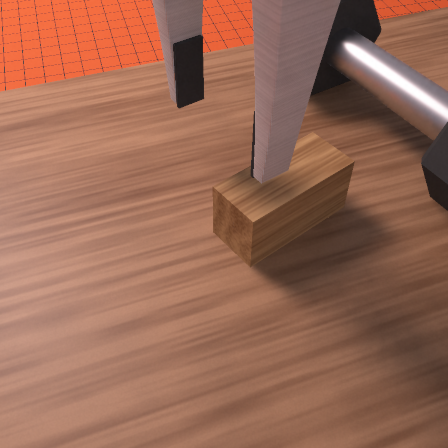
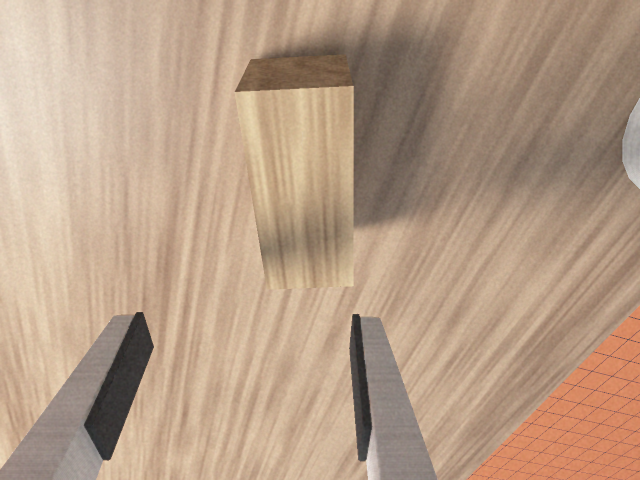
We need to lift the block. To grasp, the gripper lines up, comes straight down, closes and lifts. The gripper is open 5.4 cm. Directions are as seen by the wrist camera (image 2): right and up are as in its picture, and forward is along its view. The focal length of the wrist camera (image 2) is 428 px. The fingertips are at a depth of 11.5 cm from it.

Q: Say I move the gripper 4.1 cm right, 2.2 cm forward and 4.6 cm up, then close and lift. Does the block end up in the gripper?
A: No

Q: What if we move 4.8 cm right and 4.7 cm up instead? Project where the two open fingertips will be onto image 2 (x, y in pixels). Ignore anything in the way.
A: (327, 153) and (526, 156)

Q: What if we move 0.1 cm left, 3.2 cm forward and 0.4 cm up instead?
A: (183, 298) and (341, 299)

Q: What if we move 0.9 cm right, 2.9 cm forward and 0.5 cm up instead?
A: (211, 295) and (370, 296)

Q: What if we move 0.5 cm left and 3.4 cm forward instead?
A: (175, 308) and (329, 310)

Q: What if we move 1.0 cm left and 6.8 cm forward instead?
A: (189, 296) and (315, 297)

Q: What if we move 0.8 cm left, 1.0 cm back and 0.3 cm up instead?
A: (100, 324) and (322, 326)

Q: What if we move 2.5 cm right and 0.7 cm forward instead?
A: (248, 323) and (436, 325)
